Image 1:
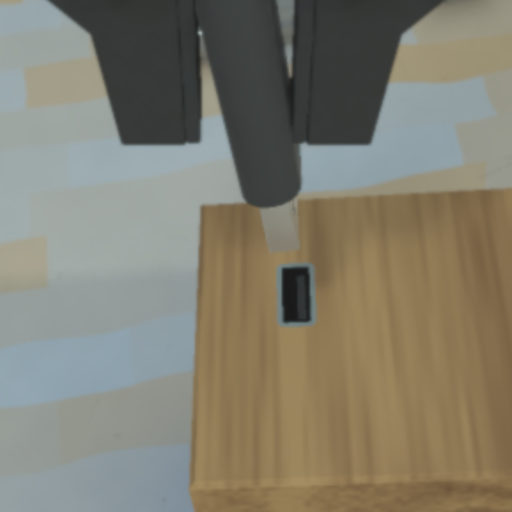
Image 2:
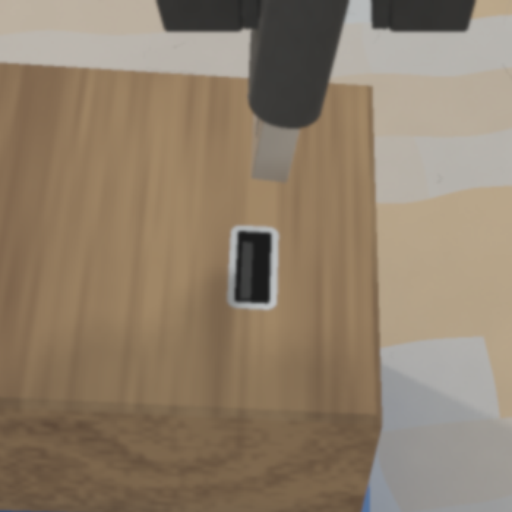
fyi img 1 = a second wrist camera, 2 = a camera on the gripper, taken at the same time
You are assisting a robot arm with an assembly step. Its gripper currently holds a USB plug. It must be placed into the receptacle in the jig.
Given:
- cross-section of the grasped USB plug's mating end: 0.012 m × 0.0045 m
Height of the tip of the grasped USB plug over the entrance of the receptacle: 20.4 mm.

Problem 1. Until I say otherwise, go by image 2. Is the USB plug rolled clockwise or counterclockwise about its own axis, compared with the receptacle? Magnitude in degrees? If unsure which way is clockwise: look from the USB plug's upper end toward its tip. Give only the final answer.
0°
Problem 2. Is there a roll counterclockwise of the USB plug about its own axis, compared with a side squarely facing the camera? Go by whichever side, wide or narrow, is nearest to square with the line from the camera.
Yes
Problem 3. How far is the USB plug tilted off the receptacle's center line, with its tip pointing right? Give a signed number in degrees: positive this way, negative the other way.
-6
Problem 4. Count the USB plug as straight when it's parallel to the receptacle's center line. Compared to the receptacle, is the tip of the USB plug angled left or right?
Left.
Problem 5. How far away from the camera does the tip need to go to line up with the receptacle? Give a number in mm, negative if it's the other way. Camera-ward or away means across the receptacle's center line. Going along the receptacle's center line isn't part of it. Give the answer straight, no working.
-3
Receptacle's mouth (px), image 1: (296, 294)
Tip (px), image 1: (283, 223)
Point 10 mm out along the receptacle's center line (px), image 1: (293, 254)
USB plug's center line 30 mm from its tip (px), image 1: (249, 60)
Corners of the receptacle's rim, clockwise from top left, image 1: (281, 267), (309, 266), (311, 322), (282, 323)
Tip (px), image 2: (269, 145)
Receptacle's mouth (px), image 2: (253, 266)
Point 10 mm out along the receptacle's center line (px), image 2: (256, 219)
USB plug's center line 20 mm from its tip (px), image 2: (296, 21)
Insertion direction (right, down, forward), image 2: [-0.08, 0.56, 0.82]
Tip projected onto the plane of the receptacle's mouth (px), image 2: (262, 249)
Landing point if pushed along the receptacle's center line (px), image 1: (289, 308)
